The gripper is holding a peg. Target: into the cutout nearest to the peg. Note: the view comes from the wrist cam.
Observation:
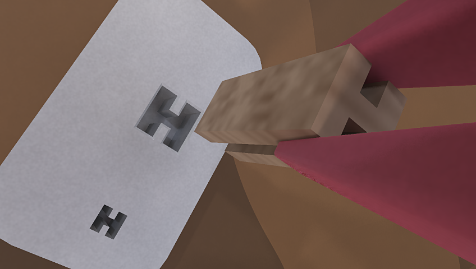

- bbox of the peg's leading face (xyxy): [194, 84, 264, 157]
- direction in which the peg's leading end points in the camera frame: [-0.48, 0.00, 0.88]
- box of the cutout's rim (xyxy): [137, 88, 201, 149]
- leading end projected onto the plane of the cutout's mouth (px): (190, 124)
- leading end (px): (231, 121)

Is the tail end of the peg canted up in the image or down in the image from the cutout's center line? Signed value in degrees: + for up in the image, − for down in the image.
0
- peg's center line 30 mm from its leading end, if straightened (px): (319, 115)

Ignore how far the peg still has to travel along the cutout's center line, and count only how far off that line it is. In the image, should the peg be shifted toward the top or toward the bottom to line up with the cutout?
Toward the top

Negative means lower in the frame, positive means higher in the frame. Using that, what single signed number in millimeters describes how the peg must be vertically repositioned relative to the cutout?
+2 mm

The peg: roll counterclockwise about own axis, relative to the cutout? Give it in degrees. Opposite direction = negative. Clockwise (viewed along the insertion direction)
+1
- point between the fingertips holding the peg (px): (309, 115)
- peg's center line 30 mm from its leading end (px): (319, 115)

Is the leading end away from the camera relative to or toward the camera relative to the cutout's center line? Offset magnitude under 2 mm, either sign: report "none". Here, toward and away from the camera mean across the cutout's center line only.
away

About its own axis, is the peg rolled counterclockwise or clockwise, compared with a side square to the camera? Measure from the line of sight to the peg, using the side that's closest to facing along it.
clockwise
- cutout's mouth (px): (170, 119)
